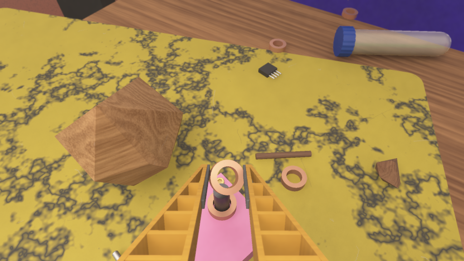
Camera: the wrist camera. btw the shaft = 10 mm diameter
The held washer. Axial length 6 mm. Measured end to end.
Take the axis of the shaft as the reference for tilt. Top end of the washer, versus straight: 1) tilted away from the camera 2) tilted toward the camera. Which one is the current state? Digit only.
2

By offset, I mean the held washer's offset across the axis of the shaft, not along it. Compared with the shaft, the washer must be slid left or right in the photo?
Left

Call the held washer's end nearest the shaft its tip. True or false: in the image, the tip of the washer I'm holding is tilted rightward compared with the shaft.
False

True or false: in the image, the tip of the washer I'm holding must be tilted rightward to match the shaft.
True
